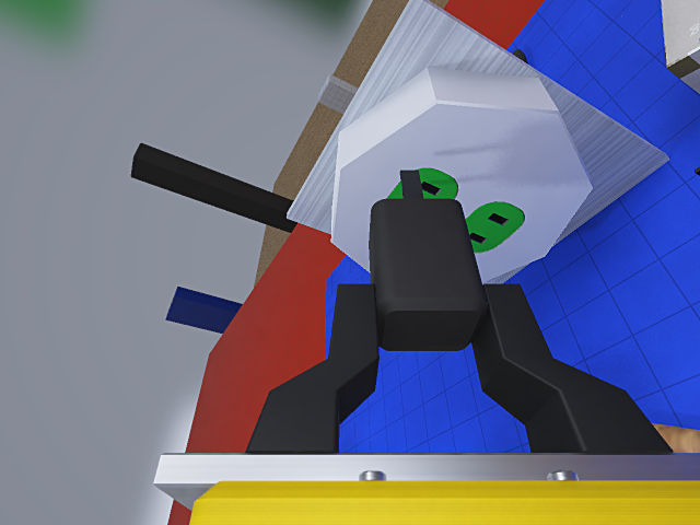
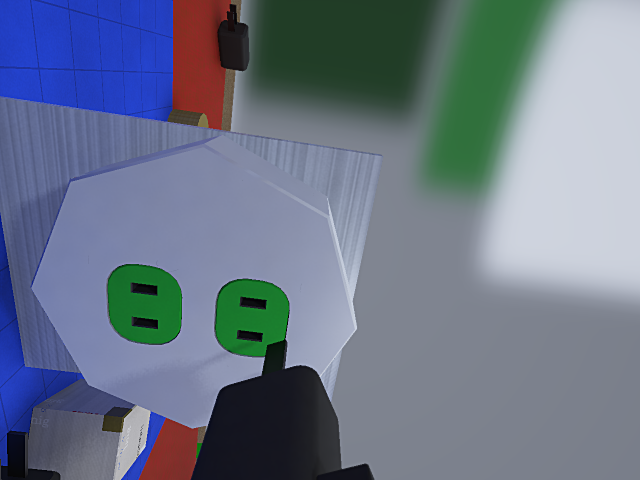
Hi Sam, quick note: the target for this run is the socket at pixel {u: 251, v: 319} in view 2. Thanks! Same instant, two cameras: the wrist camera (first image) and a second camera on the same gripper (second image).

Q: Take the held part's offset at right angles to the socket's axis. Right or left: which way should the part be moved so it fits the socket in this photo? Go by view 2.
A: left
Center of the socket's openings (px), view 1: [420, 199]
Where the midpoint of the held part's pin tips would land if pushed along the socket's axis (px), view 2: [286, 345]
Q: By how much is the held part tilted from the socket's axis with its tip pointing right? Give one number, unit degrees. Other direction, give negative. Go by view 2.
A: 0
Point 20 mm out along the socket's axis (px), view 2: [240, 360]
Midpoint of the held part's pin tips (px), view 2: [284, 358]
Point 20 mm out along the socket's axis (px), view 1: [426, 237]
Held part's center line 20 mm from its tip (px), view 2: [279, 407]
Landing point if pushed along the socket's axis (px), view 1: [405, 172]
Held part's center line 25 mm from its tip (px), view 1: [414, 236]
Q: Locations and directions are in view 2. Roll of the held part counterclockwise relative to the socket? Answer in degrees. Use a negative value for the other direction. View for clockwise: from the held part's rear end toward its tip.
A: 28
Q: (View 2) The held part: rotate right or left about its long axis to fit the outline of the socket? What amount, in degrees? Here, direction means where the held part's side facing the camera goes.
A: 28° right
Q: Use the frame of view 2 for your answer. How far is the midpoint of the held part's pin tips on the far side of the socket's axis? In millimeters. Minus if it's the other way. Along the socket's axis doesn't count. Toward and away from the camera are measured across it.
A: 7.5
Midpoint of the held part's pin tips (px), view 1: [406, 185]
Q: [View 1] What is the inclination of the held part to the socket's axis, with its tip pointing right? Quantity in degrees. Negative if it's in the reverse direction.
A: 0
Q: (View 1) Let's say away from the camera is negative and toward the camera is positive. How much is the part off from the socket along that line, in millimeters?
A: +14.4 mm
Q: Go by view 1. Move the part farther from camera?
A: Yes
